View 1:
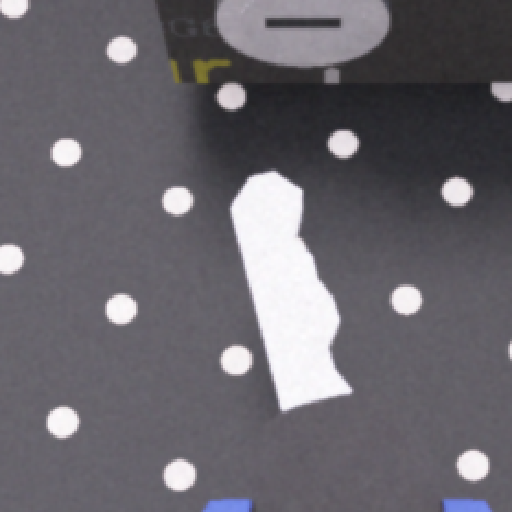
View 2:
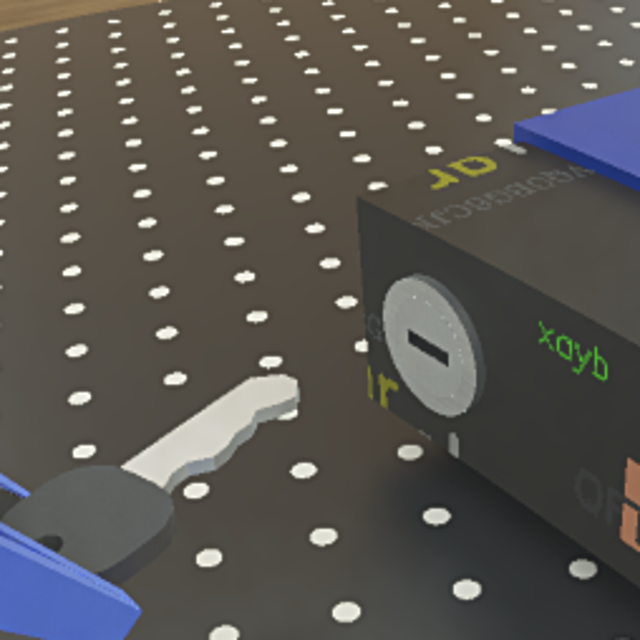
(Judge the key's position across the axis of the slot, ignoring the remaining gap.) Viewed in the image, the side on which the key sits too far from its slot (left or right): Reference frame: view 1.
Left

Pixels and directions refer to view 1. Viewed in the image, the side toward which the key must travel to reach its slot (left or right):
Right

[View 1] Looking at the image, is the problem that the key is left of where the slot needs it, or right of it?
It's left of it.

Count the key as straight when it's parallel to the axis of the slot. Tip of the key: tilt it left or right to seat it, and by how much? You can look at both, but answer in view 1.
Right by 14.3°
